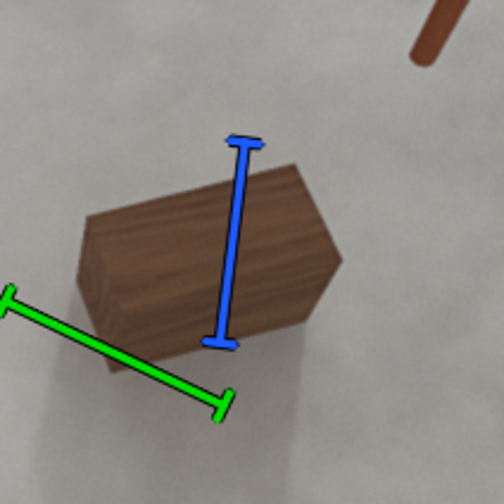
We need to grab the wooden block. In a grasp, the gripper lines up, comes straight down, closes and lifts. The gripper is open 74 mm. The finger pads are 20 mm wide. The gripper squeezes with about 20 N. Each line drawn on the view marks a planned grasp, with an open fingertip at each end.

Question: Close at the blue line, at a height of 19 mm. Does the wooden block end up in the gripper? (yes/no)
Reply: yes
